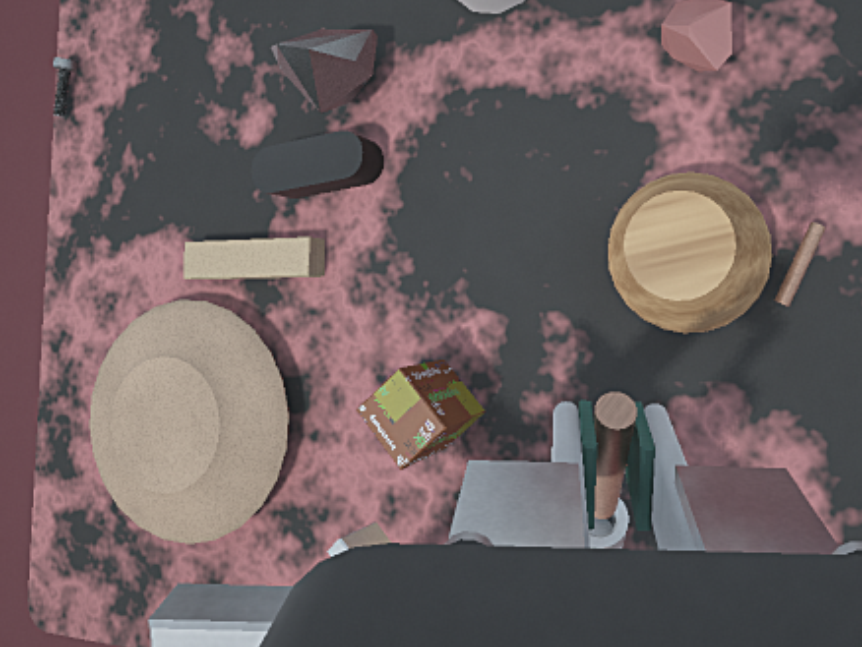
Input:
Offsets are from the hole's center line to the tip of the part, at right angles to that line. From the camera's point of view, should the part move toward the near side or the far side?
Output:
Toward the far side.
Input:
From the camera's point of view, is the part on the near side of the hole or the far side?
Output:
The near side.
